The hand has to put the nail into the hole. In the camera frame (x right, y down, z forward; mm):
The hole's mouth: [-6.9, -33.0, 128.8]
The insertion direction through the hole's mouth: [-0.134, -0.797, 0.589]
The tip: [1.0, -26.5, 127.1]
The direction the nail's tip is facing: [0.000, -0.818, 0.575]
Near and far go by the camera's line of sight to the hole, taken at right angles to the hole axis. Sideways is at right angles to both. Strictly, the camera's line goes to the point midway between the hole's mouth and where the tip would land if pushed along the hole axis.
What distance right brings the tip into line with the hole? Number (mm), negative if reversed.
-6.6
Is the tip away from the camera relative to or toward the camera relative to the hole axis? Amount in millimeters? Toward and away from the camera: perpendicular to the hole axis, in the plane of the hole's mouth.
3.3 mm away
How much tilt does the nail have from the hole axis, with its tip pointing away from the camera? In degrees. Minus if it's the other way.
0
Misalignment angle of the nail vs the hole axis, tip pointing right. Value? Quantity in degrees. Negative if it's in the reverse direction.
8
